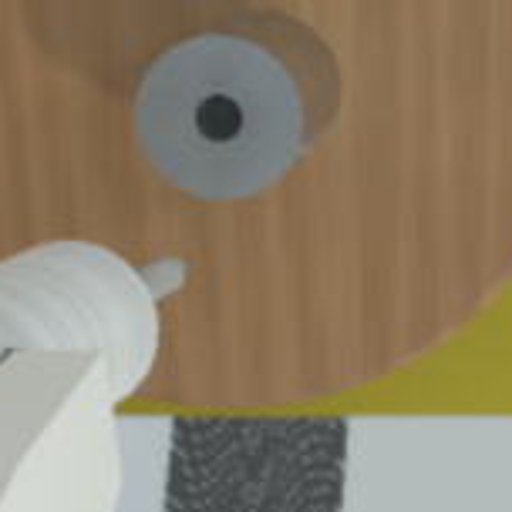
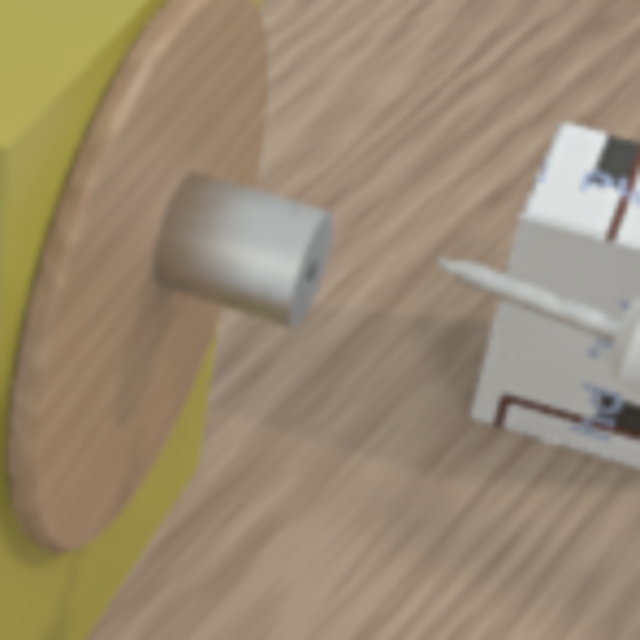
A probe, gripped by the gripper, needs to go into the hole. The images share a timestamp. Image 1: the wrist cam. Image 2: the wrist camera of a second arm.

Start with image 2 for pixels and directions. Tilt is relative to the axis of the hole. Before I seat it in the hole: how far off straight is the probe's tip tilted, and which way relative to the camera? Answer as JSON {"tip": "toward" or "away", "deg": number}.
{"tip": "away", "deg": 2}
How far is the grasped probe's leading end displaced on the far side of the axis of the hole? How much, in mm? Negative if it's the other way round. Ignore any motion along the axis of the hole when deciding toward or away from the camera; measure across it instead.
8
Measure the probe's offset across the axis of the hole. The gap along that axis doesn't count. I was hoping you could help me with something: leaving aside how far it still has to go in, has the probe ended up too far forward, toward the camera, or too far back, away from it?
back
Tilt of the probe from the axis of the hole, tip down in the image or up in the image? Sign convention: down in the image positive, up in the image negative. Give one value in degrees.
-4
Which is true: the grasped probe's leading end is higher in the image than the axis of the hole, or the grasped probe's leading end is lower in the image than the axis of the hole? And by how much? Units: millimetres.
higher, 5 mm
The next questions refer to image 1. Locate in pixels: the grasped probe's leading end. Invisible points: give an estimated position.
(182,265)
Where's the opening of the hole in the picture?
(218,118)
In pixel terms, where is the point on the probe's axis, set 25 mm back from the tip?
(60,333)
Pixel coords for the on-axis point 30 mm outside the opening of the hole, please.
(103,196)
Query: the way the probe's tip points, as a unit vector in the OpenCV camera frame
[0.03, -0.09, 1.00]
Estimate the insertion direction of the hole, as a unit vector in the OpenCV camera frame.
[0.00, -0.16, 0.99]
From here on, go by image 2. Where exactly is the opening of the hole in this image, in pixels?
(311,271)
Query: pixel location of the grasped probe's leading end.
(436,260)
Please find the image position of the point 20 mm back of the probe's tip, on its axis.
(608,327)
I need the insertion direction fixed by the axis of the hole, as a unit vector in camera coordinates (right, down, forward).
[-0.91, -0.32, 0.27]
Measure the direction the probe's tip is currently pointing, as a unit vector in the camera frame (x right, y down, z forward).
[-0.87, -0.39, 0.30]
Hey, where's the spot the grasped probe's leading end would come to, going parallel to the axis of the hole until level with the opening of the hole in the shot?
(339,230)
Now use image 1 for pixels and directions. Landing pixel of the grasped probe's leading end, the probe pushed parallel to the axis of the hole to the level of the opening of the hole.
(220,231)
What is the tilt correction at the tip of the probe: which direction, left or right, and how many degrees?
Left, 2°
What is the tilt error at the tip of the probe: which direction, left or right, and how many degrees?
Right, 2°
